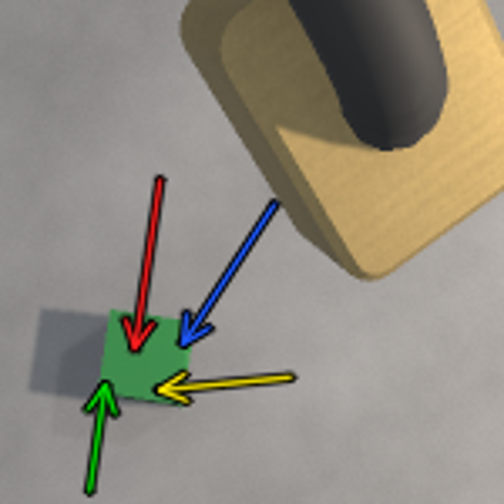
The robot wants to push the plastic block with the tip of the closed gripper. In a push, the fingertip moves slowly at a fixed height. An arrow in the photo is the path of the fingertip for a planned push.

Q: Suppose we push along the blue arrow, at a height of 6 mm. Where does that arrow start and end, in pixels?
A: From (274, 204) to (183, 343)

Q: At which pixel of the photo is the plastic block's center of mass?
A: (147, 359)

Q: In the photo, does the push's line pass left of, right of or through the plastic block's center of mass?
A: Right of it

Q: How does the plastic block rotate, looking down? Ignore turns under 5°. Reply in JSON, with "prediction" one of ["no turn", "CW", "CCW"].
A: {"prediction": "CW"}
